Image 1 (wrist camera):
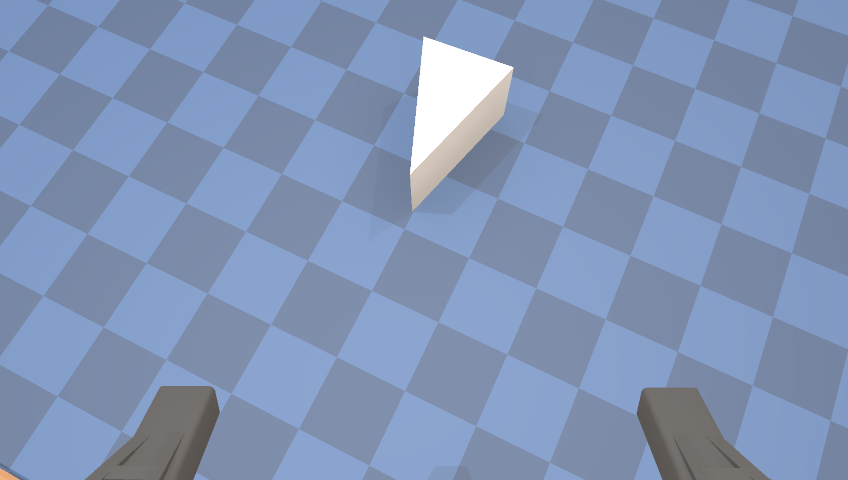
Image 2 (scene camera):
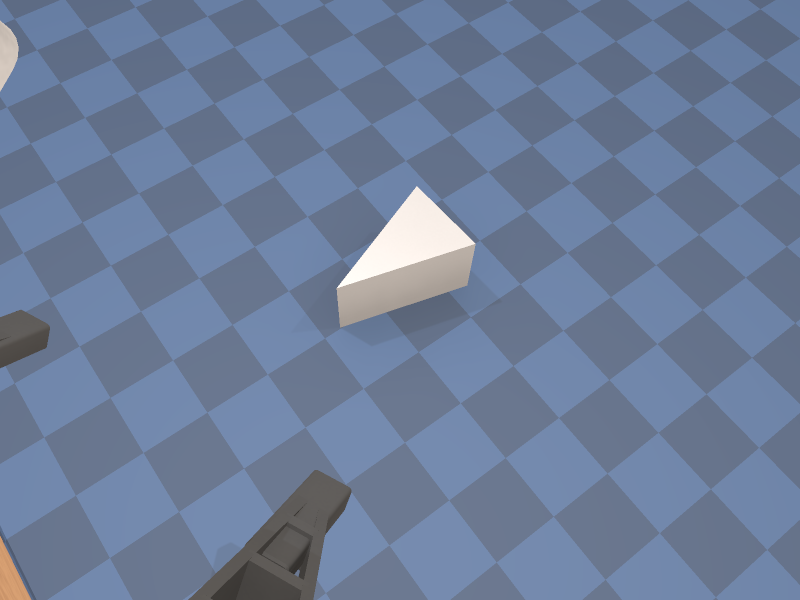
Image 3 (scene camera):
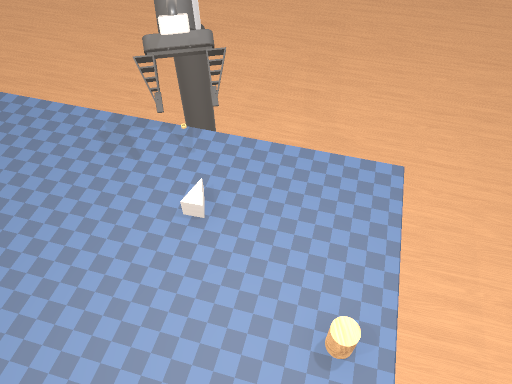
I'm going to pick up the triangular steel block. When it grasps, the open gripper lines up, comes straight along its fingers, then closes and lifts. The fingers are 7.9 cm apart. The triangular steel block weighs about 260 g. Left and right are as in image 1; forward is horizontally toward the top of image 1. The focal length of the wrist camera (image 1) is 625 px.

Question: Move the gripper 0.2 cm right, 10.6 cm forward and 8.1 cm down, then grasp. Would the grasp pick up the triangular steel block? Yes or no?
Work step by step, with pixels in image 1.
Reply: Open fingertips: [325, 130] and [539, 130]
Their height above the table: 2.7 cm
Way in: clear.
The fingers overlap it by 1.3 cm from their tips.
Width at the pads: 1.8 cm
Once gripped, the pads press on it about 20° from head-on.
Weight: about 260 g
Center of mass: [448, 114]
The pads can hold that.
Answer: Yes
